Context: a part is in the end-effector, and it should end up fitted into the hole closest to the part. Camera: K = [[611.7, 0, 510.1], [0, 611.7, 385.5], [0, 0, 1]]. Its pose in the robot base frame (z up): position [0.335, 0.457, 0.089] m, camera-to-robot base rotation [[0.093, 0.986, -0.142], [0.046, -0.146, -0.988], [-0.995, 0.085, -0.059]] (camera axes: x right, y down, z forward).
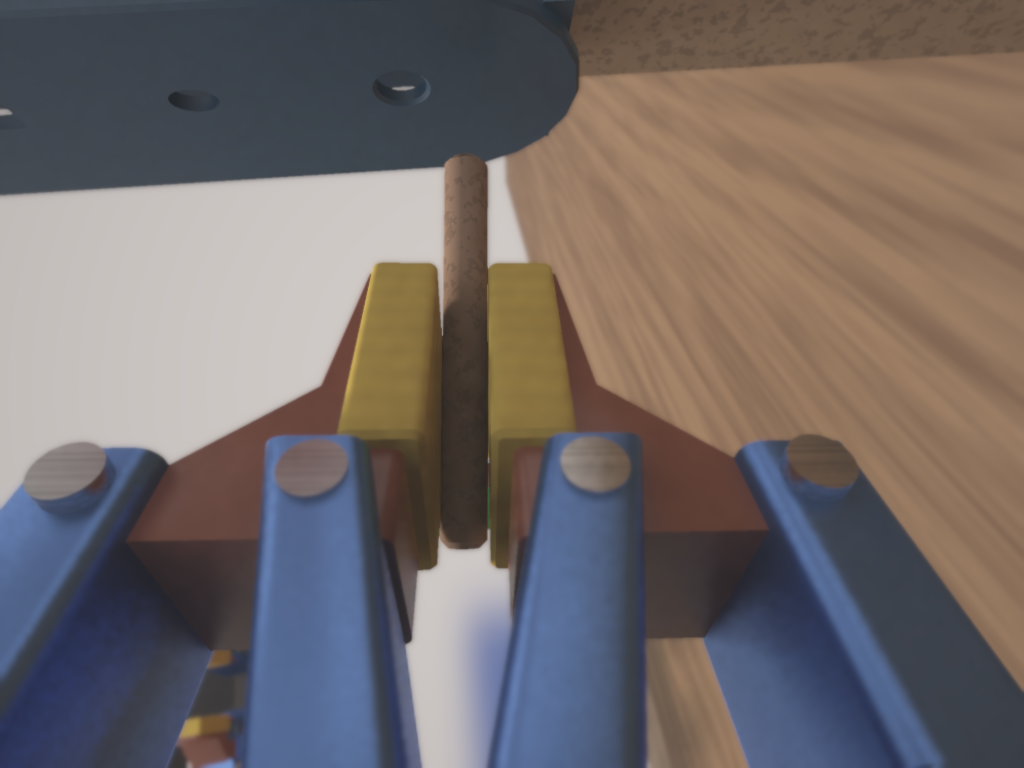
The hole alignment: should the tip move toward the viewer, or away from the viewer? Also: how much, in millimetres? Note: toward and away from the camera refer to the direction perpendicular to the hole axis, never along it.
toward, 3.1 mm

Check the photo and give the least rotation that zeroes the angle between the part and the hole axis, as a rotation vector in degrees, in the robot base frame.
[0, 5, 0]

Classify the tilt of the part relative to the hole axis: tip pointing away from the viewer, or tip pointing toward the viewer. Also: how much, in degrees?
0°

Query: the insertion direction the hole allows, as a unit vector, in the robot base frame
[-1.00, 0.00, 0.00]

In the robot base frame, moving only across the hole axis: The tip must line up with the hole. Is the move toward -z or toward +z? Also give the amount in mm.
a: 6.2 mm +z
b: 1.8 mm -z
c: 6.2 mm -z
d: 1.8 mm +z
a

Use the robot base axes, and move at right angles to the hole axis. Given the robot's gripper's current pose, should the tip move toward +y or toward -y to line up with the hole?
+y

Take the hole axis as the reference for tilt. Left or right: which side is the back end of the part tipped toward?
Left
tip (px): (466, 161)
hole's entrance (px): (401, 89)
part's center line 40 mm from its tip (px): (464, 533)
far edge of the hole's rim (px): (404, 104)
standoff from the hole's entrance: 6.7 mm
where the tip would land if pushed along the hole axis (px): (461, 104)
